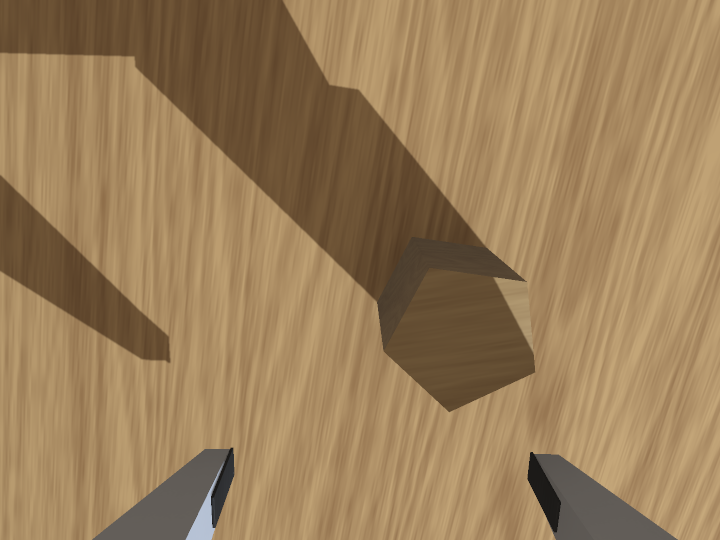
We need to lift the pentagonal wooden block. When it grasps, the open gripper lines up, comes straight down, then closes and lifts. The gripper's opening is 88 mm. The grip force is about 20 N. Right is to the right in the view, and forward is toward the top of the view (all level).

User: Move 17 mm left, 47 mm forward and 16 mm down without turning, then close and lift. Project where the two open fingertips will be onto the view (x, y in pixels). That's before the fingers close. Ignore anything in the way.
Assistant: (178, 294) and (467, 300)

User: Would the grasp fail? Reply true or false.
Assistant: true
